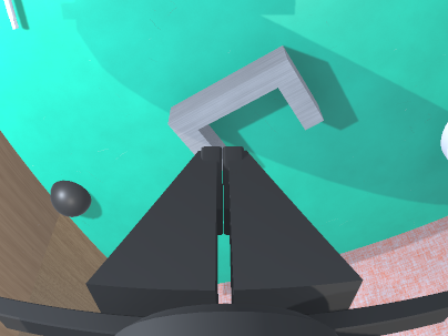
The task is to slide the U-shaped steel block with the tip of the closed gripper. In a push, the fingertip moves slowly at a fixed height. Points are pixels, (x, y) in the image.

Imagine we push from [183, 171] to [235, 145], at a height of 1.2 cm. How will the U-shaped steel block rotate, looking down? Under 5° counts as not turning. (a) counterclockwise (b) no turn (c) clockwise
a
